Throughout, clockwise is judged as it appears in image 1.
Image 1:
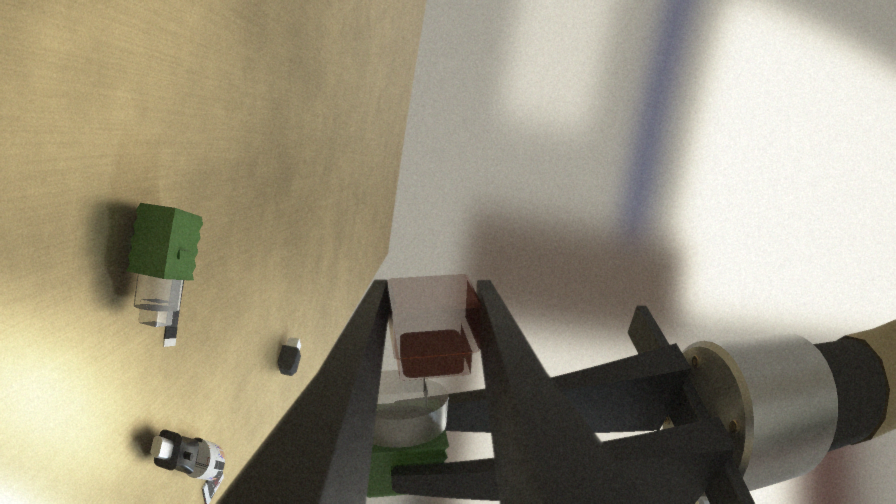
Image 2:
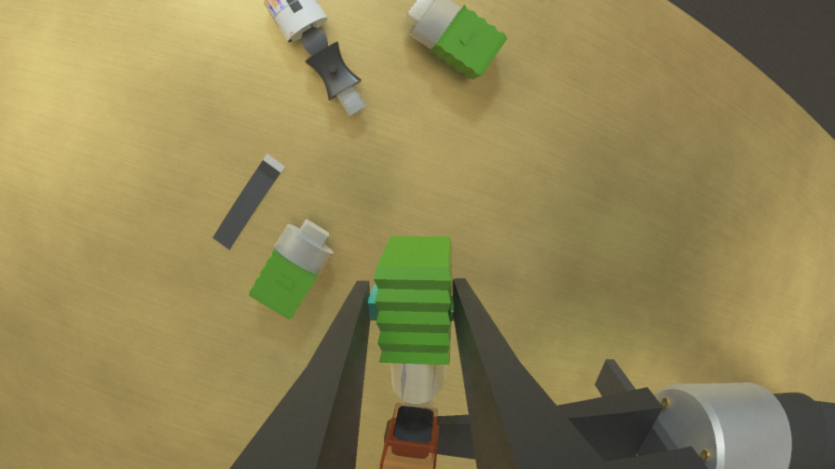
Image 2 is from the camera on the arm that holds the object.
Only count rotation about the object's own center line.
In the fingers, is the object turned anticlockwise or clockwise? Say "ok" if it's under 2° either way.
anticlockwise

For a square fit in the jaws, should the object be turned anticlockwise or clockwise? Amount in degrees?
clockwise, 6°
